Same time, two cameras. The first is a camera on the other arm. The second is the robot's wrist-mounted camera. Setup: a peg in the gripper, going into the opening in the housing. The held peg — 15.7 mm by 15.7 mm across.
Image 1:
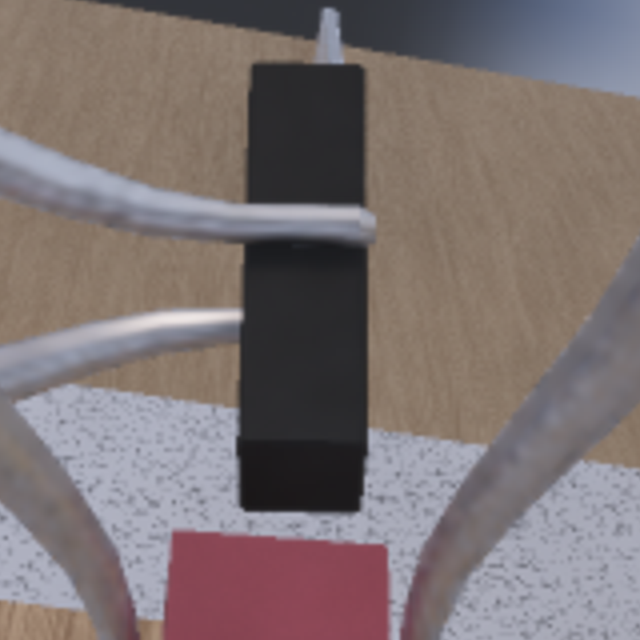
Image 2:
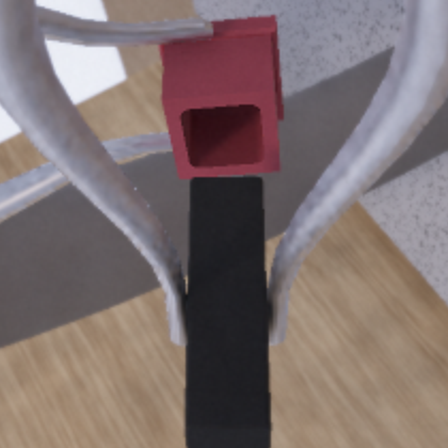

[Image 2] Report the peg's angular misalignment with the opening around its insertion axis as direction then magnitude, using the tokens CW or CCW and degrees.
CW 6

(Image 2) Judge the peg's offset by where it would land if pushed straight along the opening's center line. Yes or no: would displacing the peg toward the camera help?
Yes

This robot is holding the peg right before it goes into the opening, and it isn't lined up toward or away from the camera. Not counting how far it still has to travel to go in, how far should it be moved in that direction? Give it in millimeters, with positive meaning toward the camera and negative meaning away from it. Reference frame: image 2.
+3.5 mm
